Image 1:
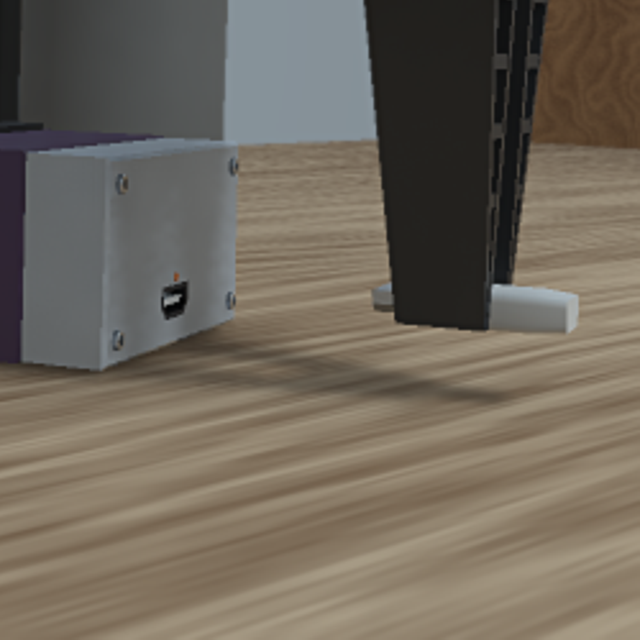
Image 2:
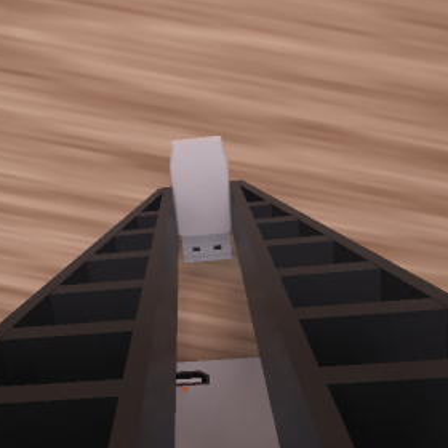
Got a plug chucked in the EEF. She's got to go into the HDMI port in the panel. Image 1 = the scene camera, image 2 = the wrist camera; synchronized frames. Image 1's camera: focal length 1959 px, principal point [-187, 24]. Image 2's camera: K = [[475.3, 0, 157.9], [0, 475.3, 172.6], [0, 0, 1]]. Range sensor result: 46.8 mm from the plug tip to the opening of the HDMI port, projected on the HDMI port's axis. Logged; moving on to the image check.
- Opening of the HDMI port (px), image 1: [174, 300]
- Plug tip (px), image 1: [380, 297]
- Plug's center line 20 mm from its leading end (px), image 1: [484, 306]
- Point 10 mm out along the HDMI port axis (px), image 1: [219, 304]
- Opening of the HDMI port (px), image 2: [184, 378]
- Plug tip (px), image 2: [207, 258]
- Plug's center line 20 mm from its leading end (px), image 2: [201, 195]
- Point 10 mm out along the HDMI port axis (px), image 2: [181, 353]
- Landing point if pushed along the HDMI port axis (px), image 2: [220, 389]
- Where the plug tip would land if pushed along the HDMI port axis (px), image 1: [156, 277]

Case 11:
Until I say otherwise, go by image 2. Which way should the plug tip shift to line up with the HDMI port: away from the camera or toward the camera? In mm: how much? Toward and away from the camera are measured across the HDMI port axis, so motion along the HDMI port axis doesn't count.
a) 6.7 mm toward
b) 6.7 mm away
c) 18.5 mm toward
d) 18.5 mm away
b

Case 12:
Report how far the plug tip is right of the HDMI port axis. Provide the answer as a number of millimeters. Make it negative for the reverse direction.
11.5

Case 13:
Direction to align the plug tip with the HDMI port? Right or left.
Left

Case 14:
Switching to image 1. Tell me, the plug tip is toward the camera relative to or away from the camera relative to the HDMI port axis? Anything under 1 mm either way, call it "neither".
Toward

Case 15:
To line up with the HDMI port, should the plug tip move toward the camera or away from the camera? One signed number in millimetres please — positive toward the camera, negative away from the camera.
-12.5
